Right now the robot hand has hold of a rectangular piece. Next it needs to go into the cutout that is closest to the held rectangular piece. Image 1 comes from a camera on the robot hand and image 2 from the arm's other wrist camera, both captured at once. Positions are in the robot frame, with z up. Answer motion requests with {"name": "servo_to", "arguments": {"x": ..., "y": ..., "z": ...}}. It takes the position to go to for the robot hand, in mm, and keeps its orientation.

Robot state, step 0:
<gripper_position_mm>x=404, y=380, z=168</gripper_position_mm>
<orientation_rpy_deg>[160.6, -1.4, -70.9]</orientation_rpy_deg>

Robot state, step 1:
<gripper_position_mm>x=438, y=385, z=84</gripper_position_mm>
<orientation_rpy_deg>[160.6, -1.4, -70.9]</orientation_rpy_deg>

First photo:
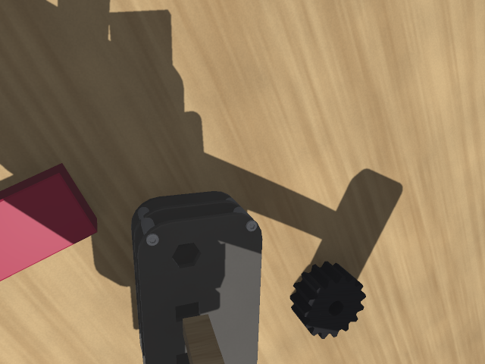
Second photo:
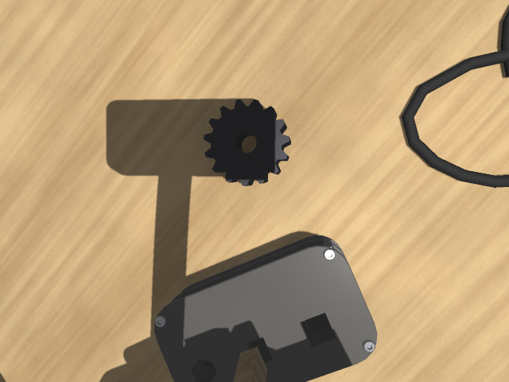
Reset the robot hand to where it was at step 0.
{"name": "servo_to", "arguments": {"x": 404, "y": 380, "z": 168}}
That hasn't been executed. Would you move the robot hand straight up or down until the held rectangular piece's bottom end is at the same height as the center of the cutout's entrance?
{"name": "servo_to", "arguments": {"x": 438, "y": 385, "z": 75}}
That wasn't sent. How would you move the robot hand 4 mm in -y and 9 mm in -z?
{"name": "servo_to", "arguments": {"x": 438, "y": 381, "z": 75}}
